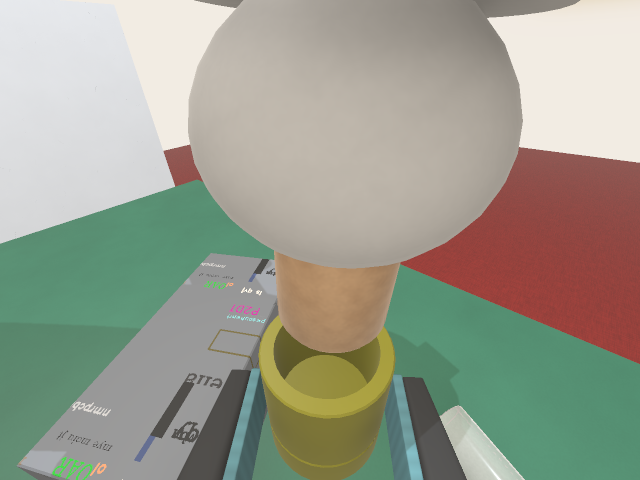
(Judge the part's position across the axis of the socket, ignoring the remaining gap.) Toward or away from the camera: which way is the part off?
Away from the camera

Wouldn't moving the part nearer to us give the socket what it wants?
Yes

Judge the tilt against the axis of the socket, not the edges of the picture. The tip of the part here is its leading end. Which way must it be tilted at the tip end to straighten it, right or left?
right

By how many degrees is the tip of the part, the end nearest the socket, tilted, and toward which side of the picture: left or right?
2° to the left

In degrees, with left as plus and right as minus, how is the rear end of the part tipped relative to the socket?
-2°

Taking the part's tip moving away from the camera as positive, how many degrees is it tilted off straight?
2°

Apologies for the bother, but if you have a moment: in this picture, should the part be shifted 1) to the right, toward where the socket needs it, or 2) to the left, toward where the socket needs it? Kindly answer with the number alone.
2

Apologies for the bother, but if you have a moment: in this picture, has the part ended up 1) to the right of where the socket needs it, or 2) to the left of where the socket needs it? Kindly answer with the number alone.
1
